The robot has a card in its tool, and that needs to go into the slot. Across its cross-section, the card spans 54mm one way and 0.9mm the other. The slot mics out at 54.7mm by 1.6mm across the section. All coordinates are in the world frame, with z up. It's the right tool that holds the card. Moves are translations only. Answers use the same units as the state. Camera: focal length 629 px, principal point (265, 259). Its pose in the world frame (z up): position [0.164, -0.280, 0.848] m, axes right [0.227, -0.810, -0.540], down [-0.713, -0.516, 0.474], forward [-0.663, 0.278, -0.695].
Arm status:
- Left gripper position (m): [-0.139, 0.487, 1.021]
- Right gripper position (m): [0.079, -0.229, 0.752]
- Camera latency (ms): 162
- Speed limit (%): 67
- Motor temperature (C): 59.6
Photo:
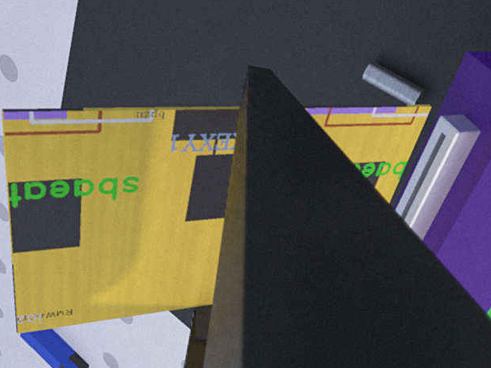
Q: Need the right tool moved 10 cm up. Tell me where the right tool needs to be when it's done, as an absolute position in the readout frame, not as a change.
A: [0.079, -0.229, 0.852]
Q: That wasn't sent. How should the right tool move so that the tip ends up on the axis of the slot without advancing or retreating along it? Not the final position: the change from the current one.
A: [-0.007, -0.001, 0.000]
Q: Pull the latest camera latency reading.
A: 162 ms
